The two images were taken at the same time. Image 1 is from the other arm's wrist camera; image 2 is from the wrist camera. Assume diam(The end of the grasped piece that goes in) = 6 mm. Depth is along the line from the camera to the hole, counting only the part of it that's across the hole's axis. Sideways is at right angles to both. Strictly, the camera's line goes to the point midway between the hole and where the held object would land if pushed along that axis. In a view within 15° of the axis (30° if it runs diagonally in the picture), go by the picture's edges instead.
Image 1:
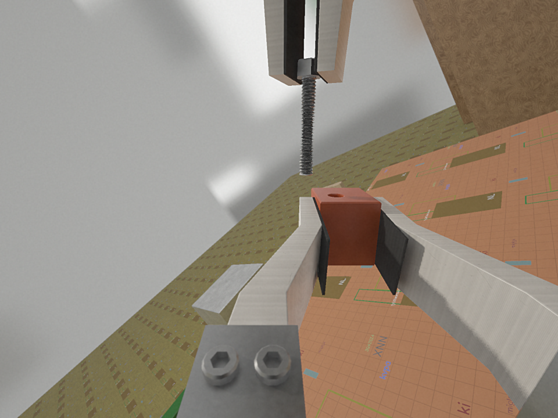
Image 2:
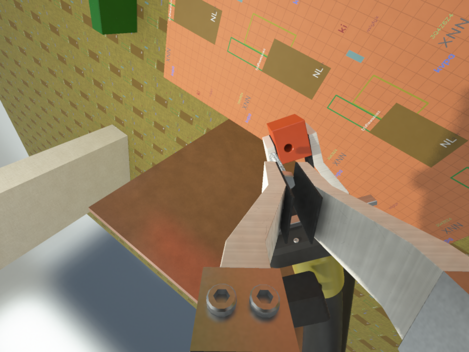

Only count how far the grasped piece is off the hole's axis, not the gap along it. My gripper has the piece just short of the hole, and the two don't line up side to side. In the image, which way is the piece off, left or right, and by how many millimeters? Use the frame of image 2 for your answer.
Left, 12.4 mm
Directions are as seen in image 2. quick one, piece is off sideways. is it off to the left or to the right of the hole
to the left
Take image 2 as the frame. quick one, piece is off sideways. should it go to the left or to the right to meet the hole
to the right
